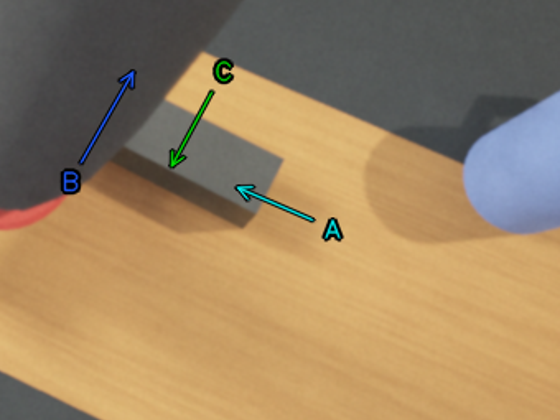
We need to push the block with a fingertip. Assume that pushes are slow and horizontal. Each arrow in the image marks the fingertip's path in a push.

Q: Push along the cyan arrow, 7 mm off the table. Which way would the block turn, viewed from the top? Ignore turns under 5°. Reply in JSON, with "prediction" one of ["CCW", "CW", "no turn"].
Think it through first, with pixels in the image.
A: The push goes from [312, 220] to [238, 187].
In the image, it goes mostly left.
The center of mass is at [183, 156]. Projected to the push's height, it's at [181, 164].
The push's line passes through the center of mass.
Pushing left, through the center of mass, slides it with almost no turn.
Answer: {"prediction": "no turn"}
